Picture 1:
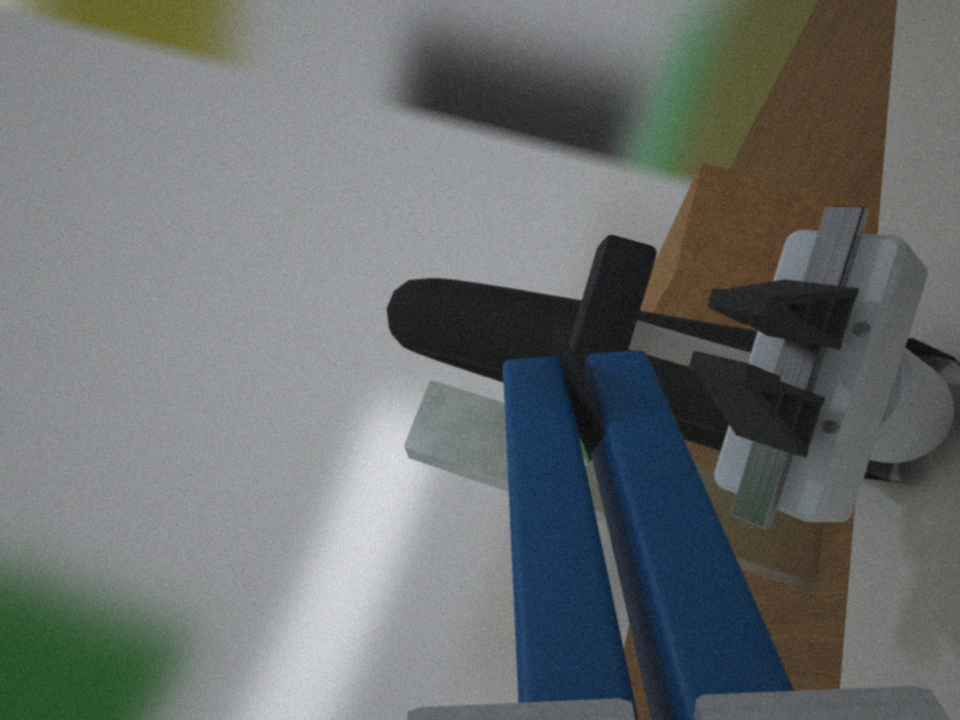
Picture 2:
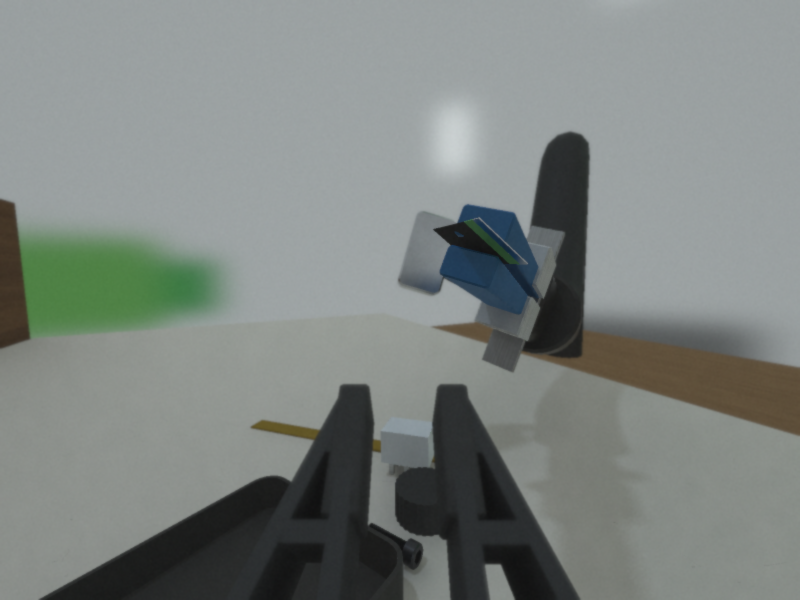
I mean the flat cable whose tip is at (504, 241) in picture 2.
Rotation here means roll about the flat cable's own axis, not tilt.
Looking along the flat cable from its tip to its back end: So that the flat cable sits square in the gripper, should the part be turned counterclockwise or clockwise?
Counterclockwise
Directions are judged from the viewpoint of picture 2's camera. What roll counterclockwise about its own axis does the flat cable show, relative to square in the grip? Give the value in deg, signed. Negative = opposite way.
-16
